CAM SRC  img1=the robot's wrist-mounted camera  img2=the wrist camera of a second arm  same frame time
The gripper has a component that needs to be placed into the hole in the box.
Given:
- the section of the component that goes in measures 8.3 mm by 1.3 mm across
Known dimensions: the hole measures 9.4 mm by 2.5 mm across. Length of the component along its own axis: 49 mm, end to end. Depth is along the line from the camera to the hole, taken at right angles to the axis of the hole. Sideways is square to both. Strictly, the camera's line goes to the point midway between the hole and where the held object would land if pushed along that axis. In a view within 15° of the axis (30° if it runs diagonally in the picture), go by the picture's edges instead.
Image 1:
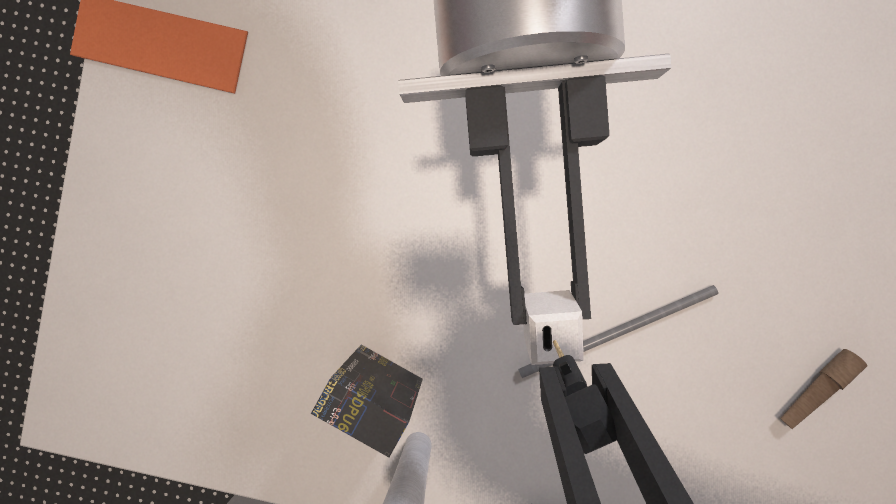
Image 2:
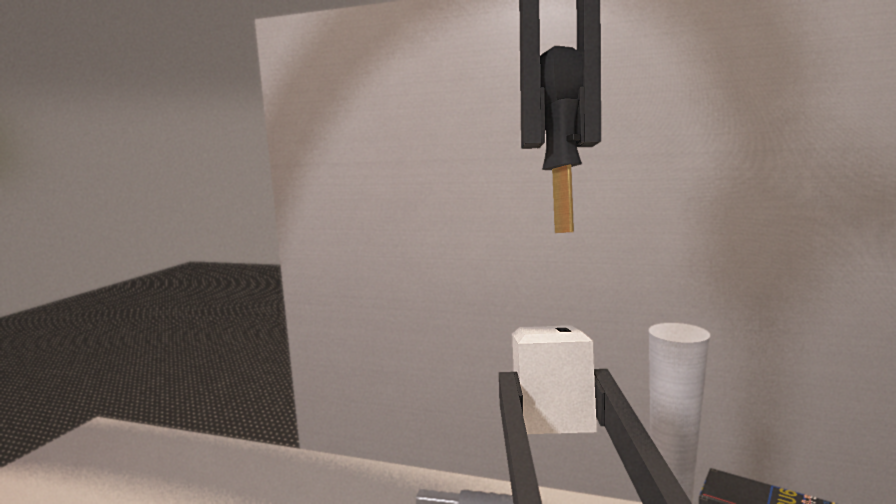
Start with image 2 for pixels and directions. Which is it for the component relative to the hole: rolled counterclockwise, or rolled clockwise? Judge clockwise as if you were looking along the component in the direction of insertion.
Counterclockwise
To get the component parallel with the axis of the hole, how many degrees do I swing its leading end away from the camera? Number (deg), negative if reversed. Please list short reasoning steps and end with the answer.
Leading end at x=564, y=232
30 mm back along its center line: x=559, y=120
If it were straight, that would be at x=559, y=121
The difference has a component of 0.8 px closer to the camera
At about 0.9 px/mm, that's 0.8 / 0.9 = 0.9 mm
Its back end leans asin(0.9 / 30) = 2° that way, so its leading end points farther from the camera
So: -2
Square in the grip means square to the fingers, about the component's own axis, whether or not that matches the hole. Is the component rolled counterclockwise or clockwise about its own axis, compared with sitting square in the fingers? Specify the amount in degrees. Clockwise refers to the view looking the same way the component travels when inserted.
Counterclockwise, 23°
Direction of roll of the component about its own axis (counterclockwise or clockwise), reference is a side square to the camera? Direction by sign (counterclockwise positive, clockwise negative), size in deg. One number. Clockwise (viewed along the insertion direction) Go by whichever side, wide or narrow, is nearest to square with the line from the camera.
33
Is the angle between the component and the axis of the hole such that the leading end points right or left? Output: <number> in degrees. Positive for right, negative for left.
0
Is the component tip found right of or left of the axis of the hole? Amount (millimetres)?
Right, 1.4 mm
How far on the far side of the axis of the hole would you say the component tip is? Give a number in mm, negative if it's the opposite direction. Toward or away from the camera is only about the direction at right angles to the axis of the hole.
-7.9
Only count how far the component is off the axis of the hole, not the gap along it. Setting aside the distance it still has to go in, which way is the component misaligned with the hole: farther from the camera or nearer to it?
Nearer
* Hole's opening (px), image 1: x=547, y=338
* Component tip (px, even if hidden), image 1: x=559, y=350
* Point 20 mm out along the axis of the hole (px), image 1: x=556, y=363
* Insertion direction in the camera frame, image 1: [0.02, -0.26, 0.96]
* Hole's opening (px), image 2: x=563, y=329
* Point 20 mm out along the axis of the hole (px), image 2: x=560, y=258
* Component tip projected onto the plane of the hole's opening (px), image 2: x=568, y=333
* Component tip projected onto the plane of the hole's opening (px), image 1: x=546, y=318
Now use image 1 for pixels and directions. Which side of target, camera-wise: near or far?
Near.
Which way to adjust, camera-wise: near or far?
Far.
